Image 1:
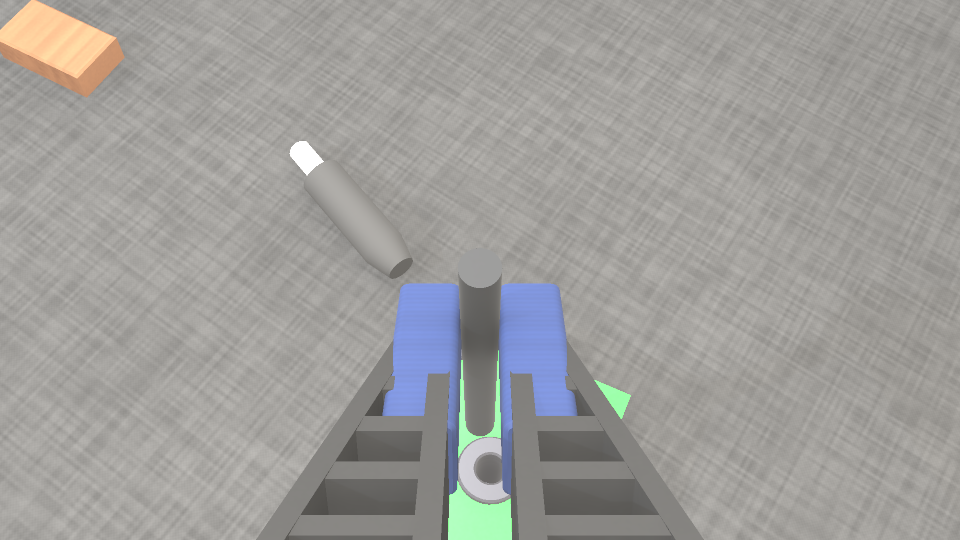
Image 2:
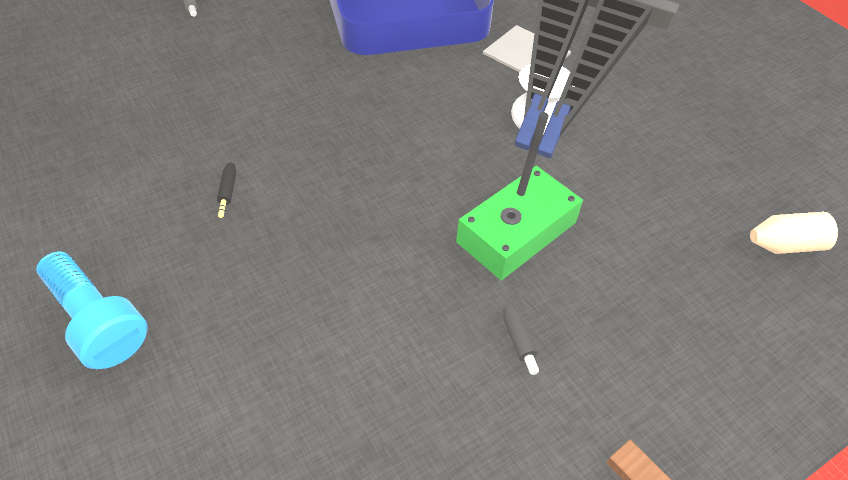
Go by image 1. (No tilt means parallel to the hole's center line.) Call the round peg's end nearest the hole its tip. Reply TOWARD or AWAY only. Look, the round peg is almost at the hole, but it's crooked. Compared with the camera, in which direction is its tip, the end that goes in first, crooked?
AWAY
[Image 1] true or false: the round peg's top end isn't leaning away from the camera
true
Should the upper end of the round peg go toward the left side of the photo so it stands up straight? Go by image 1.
No
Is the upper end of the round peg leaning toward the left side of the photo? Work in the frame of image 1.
Yes
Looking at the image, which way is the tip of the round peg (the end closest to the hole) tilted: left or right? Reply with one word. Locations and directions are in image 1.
right
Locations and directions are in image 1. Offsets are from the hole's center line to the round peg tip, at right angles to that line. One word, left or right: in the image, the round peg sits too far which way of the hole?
left
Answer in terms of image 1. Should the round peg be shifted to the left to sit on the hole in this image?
No
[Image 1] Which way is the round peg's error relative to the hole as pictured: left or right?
Left
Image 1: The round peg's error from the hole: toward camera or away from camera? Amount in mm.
Away from camera, 0.7 mm.
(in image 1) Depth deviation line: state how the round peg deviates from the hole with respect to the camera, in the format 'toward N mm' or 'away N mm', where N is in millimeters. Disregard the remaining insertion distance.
away 0.7 mm
